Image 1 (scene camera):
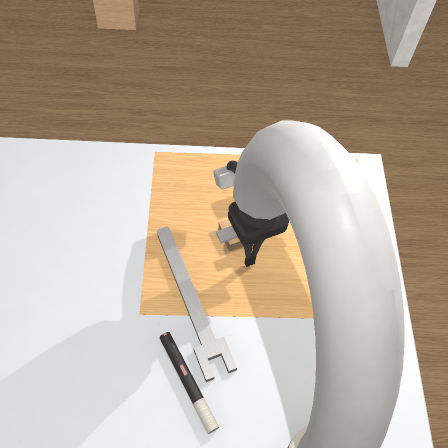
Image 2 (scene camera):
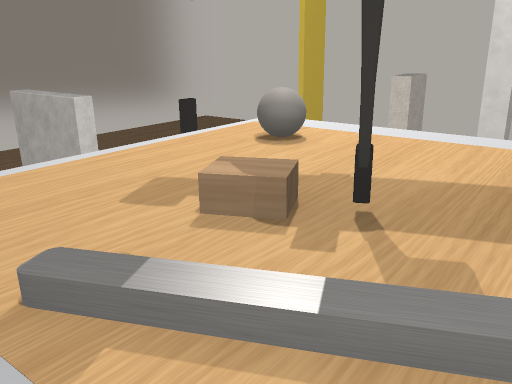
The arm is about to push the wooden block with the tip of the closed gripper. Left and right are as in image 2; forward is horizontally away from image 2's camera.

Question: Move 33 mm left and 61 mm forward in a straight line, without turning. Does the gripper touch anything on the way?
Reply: No
